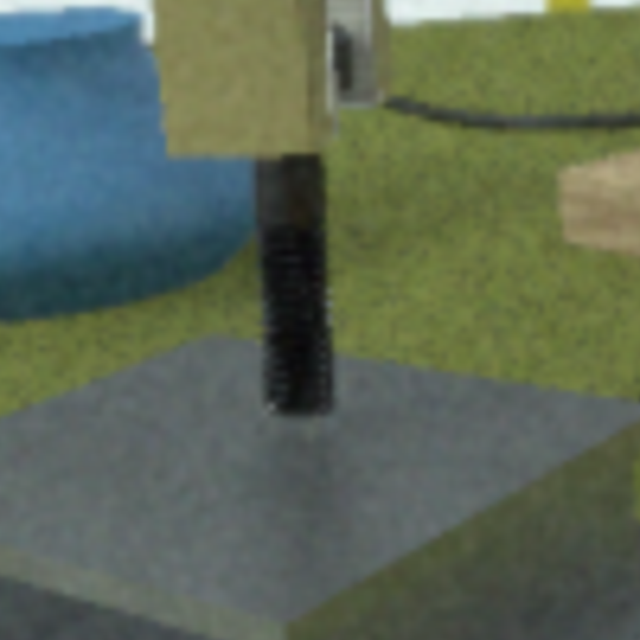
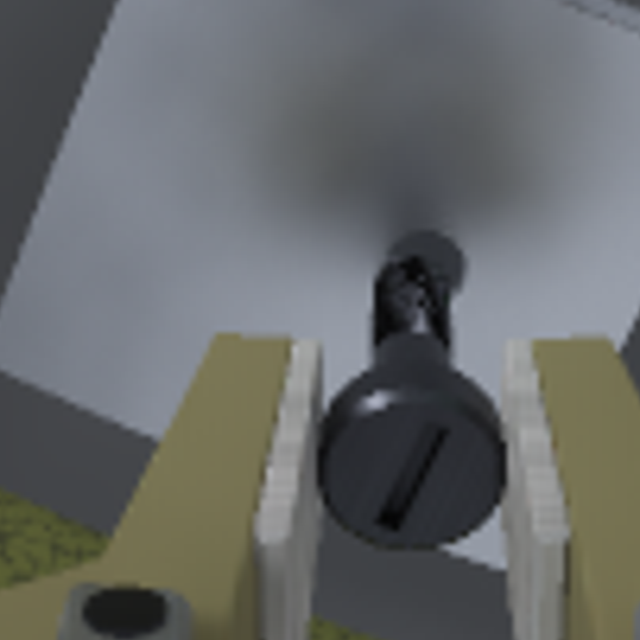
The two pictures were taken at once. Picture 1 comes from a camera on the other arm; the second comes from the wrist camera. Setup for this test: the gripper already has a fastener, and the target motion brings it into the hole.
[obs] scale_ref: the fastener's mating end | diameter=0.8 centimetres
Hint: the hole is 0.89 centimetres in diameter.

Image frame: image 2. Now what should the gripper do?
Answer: Swing the fastener's tail end 2° toward the camera, pivoting on its tip. Shift the fastener 1.5 mm right and 1.0 mm toward the camera. Then push it straight in.
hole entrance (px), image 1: (297, 425)
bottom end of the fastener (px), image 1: (300, 407)
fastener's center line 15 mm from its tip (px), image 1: (293, 268)
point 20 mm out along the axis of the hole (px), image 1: (280, 241)
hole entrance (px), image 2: (425, 270)
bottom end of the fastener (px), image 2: (411, 286)
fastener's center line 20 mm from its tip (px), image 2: (411, 367)
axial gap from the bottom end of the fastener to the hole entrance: 2.4 mm
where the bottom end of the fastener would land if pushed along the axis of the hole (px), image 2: (411, 279)
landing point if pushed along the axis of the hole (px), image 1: (302, 430)
